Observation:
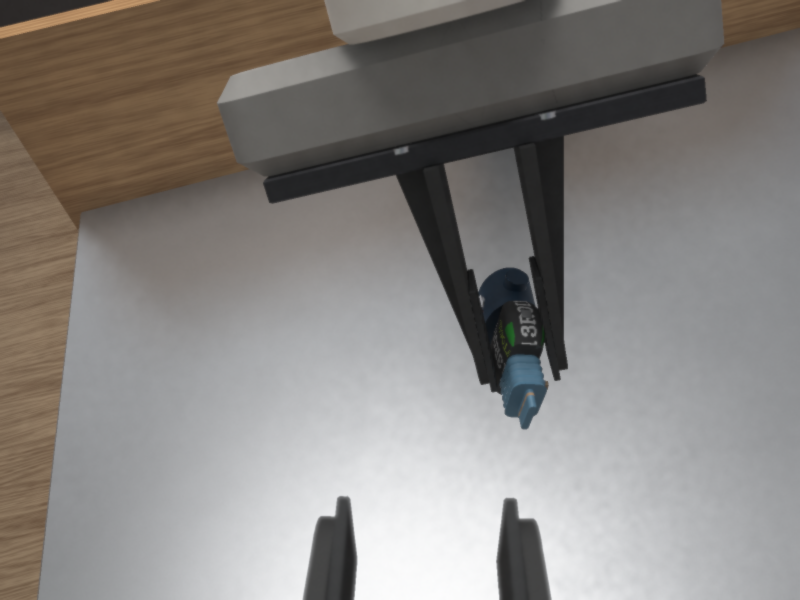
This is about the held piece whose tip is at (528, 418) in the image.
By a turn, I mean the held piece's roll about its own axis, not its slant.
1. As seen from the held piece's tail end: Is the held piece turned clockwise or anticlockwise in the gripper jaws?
anticlockwise
